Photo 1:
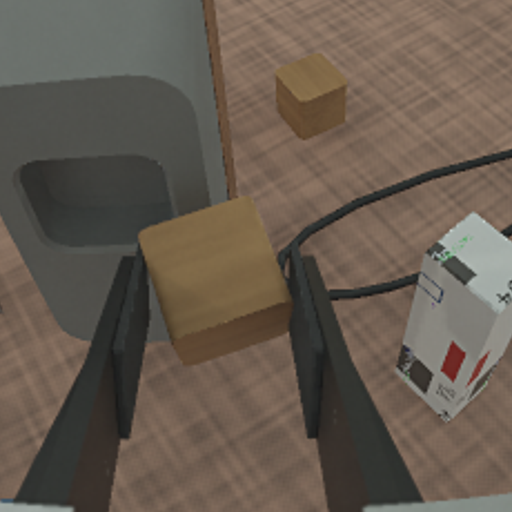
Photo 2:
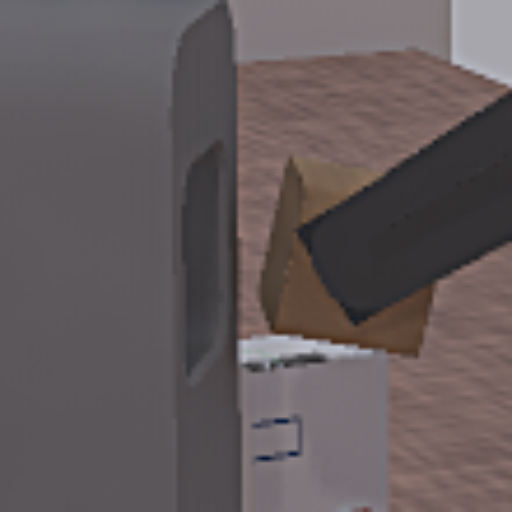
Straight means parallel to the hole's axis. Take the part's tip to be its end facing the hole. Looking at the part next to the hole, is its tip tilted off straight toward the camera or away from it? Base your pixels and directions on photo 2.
Its tip is tilted off toward the camera.

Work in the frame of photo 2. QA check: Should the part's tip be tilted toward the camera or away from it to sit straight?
The tip should be tilted 20° away from the camera.

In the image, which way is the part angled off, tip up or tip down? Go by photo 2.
Tip up

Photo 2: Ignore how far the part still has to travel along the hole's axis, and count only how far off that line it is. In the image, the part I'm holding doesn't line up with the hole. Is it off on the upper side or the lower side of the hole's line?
upper

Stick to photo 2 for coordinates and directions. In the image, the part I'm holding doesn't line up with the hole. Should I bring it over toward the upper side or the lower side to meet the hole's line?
lower

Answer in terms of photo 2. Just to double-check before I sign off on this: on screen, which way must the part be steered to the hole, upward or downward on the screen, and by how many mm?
Downward, 3 mm

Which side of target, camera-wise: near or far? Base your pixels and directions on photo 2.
Far.

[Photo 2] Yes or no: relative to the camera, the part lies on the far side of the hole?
Yes

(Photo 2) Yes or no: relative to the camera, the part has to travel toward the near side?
Yes
